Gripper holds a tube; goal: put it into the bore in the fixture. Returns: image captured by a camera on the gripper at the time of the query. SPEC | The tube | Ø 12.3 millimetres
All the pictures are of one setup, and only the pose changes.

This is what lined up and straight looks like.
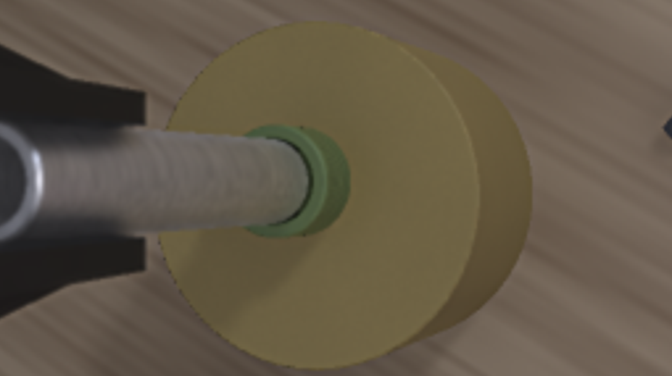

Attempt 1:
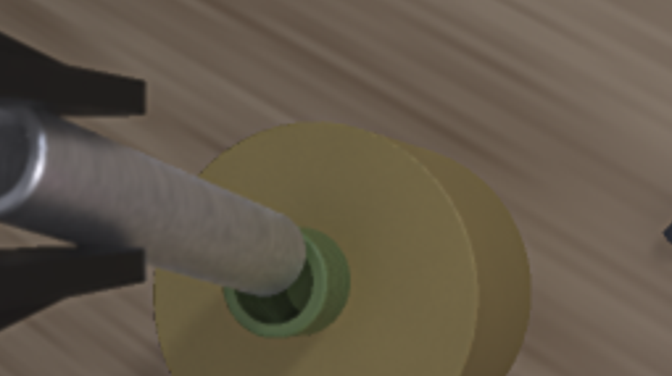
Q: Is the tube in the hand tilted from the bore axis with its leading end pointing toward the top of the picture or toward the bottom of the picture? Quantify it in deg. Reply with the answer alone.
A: 7.2 degrees down

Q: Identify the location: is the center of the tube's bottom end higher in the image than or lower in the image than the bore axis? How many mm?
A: 4 mm higher

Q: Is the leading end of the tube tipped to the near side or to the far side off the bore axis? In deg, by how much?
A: 0.2 degrees to the far side

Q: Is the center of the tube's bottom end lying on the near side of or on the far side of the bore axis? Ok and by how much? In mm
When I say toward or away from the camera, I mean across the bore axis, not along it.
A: 0 mm

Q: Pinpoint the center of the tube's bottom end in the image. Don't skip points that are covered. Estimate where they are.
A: (265, 253)

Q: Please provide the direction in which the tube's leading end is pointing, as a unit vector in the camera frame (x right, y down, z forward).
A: [0.44, 0.19, 0.88]

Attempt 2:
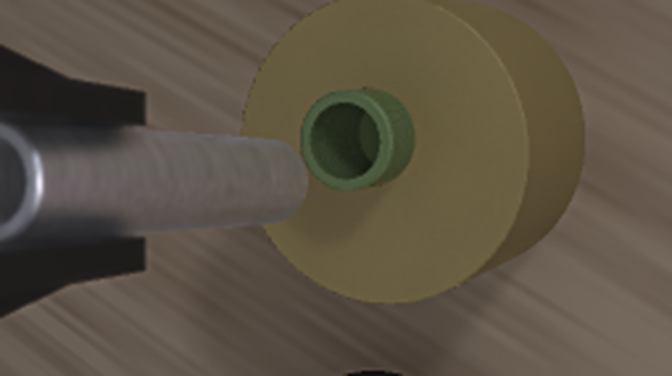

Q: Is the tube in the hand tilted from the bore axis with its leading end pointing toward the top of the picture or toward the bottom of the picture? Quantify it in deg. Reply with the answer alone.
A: 4.5 degrees down

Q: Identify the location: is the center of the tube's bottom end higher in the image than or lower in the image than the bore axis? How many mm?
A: 4 mm lower

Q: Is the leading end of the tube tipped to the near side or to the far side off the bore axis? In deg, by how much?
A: 5.4 degrees to the far side

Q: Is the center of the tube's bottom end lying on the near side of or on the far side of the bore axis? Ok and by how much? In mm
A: 0 mm

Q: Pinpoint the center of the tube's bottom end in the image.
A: (268, 181)

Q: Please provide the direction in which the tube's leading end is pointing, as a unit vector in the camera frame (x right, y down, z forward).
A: [0.45, 0.00, 0.89]
